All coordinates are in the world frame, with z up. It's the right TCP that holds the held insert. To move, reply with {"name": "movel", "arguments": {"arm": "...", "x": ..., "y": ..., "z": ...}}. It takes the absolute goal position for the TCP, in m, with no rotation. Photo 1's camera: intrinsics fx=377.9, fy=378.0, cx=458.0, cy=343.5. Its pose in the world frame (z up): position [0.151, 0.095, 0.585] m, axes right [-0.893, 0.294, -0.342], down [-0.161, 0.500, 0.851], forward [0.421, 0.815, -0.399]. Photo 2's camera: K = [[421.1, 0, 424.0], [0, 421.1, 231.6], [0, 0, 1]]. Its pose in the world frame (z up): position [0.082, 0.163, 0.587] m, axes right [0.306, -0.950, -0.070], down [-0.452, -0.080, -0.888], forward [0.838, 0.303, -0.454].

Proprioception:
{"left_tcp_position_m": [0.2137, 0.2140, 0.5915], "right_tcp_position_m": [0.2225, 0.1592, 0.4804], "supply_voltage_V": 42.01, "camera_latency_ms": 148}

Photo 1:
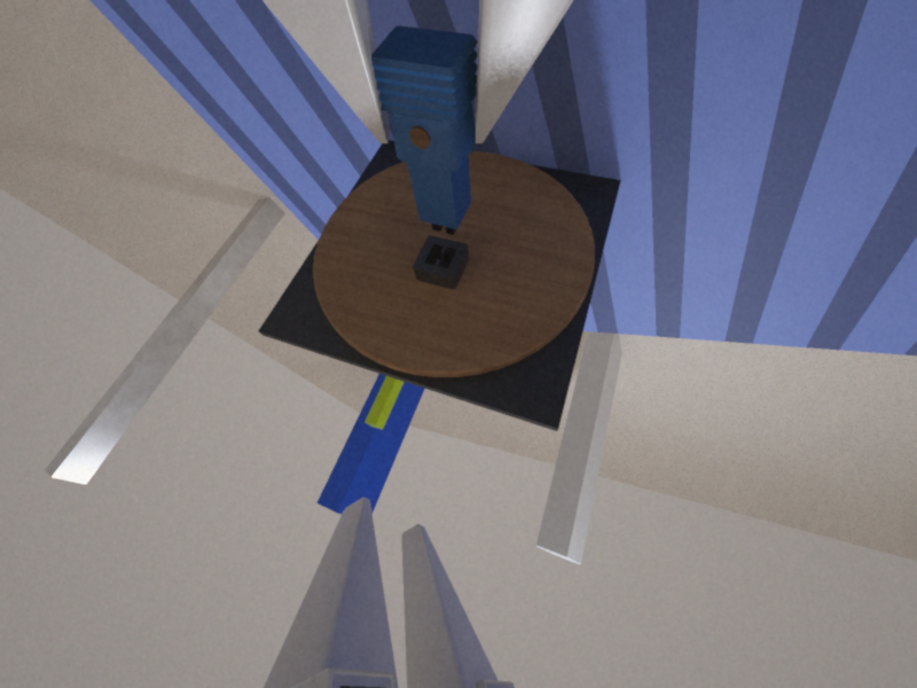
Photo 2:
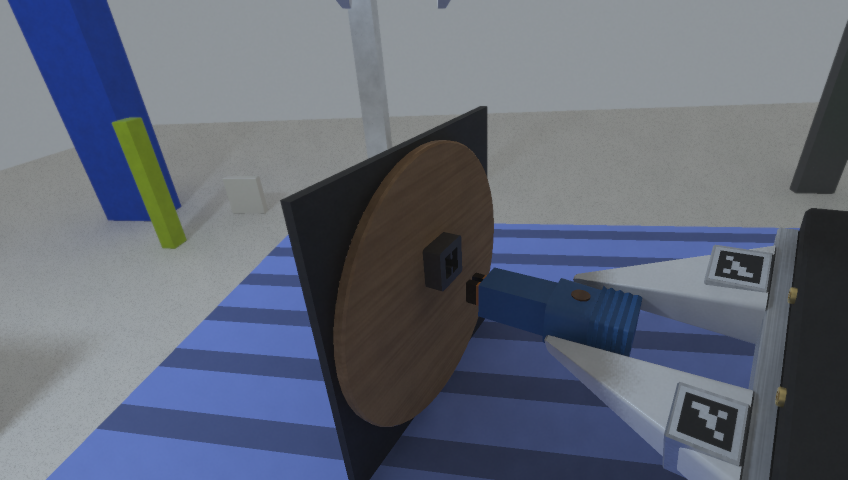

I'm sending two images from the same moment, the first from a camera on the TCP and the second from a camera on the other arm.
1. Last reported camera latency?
148 ms
